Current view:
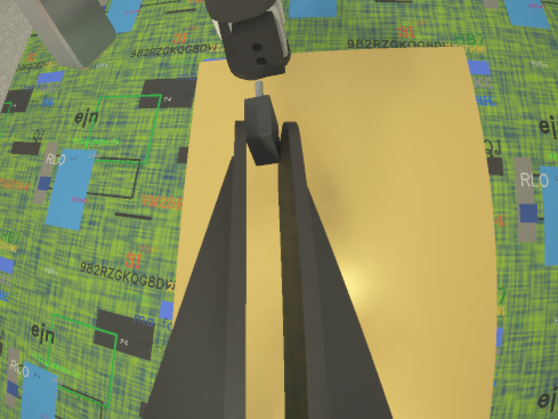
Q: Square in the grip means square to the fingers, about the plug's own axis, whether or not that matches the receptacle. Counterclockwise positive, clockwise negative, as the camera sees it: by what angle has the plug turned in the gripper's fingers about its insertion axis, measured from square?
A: 16.6°
